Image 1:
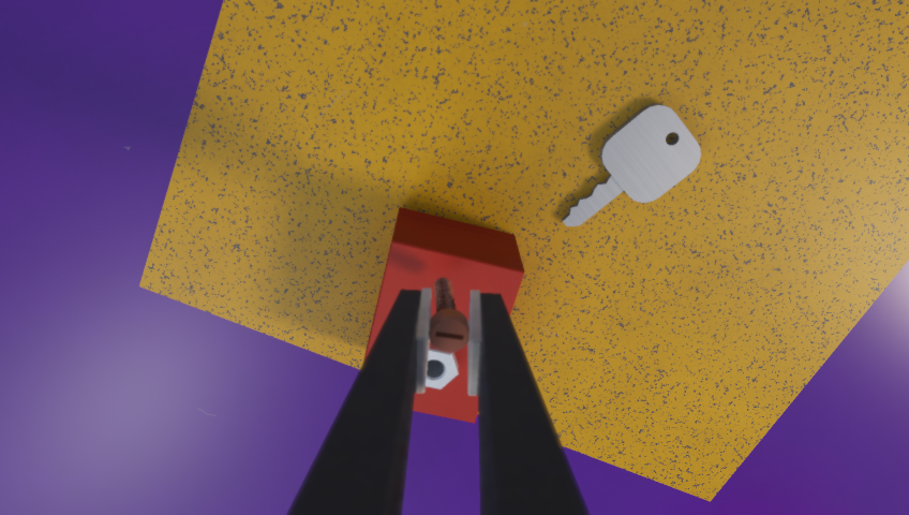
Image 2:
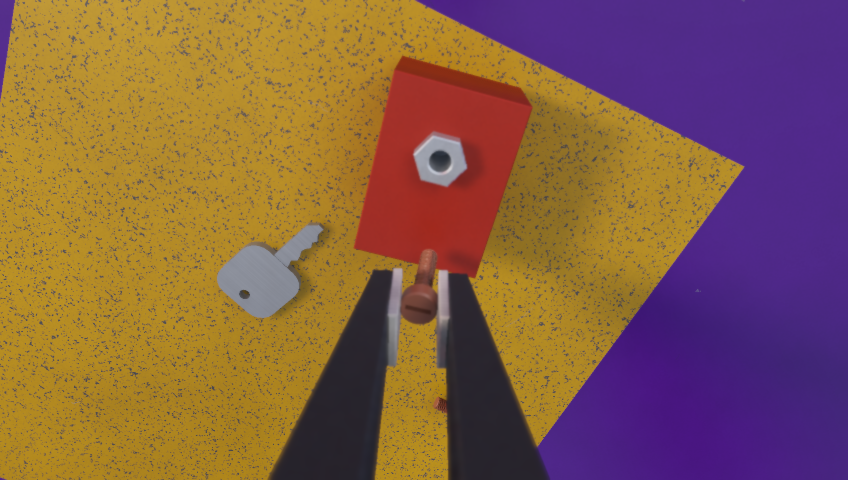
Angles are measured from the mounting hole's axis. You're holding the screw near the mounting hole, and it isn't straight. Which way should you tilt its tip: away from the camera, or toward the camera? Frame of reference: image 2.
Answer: away
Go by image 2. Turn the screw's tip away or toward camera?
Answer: away
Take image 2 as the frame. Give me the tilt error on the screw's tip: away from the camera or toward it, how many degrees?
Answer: Toward the camera, 2°
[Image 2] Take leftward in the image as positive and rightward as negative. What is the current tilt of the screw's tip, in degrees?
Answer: -4°
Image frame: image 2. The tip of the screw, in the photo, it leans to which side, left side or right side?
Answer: right
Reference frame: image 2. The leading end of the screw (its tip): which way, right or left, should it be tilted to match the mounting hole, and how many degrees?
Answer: Left, 4°
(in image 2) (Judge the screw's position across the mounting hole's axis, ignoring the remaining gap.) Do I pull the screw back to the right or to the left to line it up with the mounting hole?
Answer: right
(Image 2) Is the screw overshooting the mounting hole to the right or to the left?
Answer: left
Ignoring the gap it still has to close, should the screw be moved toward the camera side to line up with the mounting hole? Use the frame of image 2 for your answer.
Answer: Yes
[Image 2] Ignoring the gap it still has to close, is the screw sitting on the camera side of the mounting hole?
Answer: No
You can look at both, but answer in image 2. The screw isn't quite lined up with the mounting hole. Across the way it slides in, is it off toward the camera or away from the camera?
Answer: away
